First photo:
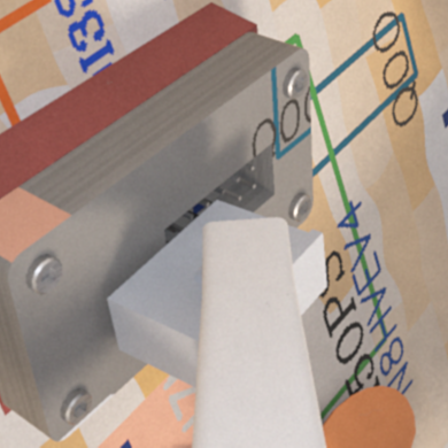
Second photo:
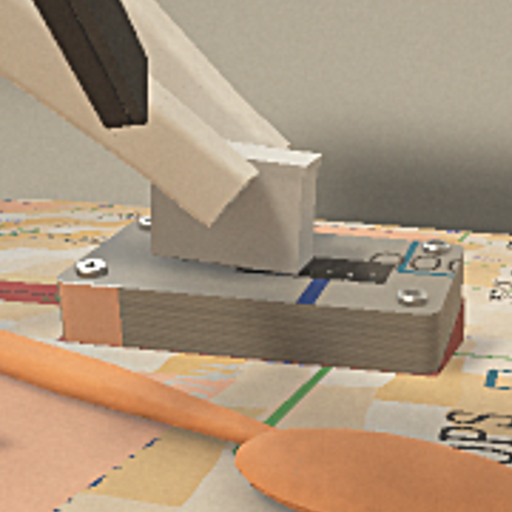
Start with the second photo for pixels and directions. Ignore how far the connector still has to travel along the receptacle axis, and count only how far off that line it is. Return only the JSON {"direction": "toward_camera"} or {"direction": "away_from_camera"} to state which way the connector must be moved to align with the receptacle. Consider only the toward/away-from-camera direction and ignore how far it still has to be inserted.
{"direction": "toward_camera"}
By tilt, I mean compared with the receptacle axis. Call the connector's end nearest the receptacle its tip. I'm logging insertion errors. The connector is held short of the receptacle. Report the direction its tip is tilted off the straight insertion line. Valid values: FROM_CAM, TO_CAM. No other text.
TO_CAM
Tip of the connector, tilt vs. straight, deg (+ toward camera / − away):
2°
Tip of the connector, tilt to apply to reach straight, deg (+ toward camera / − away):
-2°
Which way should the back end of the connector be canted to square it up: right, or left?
It should be canted left.
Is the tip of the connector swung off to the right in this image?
No.
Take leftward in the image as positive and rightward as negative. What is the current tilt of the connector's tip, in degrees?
4°
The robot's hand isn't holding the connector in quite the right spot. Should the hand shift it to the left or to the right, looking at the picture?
It should shift it to the right.
